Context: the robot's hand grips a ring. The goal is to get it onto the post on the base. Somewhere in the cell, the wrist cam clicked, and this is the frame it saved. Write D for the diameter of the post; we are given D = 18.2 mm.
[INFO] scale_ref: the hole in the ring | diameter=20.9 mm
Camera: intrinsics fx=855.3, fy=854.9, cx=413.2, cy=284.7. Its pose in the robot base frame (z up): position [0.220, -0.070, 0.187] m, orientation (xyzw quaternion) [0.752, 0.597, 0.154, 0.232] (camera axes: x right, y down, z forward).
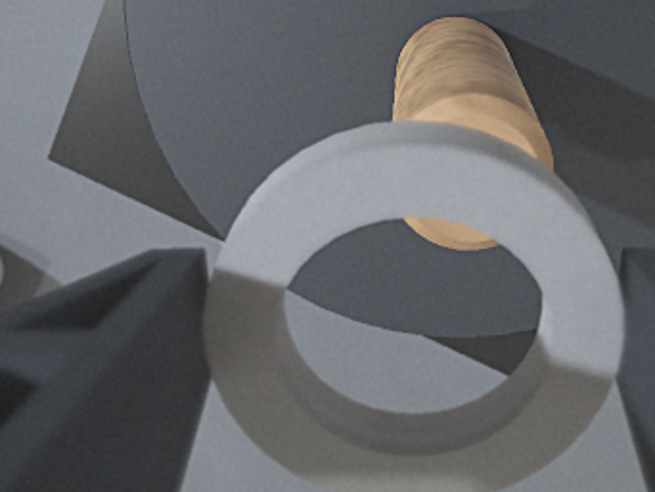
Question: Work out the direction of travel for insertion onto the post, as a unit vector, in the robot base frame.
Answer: [0.07, -0.06, -1.00]
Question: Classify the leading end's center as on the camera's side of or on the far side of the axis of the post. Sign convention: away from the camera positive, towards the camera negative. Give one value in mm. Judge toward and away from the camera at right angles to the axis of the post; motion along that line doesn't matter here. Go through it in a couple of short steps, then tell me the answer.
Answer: Leading end at (413, 307), post at (472, 181)
Gap along the axis ≈ 27.2 mm
Pushed straight on, it lands at (413, 187)
Its miss has a component of 0.6 px away from the camera
Scale that way ≈ 8.64 px/mm
Offset = 0.6 / 8.64 = 0.1 mm
Answer: 0.1
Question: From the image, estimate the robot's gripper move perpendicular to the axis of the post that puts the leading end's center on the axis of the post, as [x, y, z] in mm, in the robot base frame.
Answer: [0.9, 6.3, -0.3]
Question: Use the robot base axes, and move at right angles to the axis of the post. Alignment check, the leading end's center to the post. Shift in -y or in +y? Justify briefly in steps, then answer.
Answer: Move right ≈ 6.4 mm, along [0.15, 0.99, -0.05]
Move away from the camera ≈ -0.1 mm, along [0.99, -0.14, 0.08]
y: 6.4 × 0.99 + -0.1 × -0.14 = 6.4 mm
Answer: +y
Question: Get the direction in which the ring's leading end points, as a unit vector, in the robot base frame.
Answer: [0.07, -0.06, -1.00]
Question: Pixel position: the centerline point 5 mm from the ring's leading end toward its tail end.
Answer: (413, 339)
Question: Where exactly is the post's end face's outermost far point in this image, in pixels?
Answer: (476, 242)
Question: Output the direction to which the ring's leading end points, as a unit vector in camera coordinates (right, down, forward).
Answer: [0.00, -0.46, 0.89]
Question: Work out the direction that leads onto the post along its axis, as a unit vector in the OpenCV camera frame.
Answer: [0.00, -0.46, 0.89]
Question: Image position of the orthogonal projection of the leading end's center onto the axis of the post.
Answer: (492, 300)
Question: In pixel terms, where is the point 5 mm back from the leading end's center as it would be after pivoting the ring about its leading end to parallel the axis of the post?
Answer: (413, 339)
